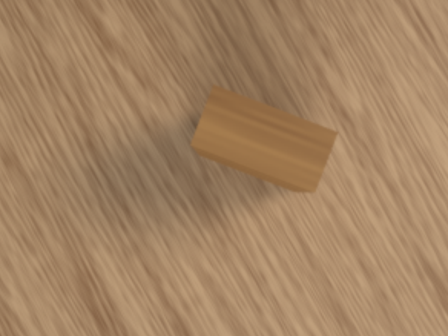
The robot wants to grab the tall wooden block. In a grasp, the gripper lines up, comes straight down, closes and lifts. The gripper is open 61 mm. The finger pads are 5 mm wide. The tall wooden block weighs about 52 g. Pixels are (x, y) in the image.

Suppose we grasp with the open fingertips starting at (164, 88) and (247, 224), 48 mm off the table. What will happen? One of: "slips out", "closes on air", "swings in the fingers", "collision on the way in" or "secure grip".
slips out
